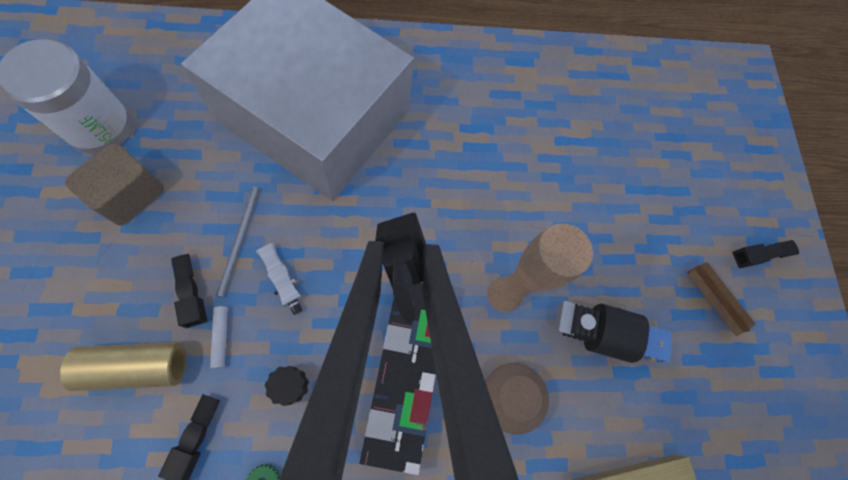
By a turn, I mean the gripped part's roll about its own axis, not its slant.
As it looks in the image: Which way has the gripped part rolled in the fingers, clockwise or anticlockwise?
anticlockwise
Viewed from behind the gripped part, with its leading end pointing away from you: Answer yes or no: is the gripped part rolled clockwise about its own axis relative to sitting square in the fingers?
no
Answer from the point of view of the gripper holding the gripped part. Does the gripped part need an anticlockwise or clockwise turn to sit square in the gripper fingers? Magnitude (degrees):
22° clockwise
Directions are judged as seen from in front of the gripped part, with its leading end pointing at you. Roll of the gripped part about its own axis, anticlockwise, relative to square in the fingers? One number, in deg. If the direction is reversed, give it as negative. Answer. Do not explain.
-22
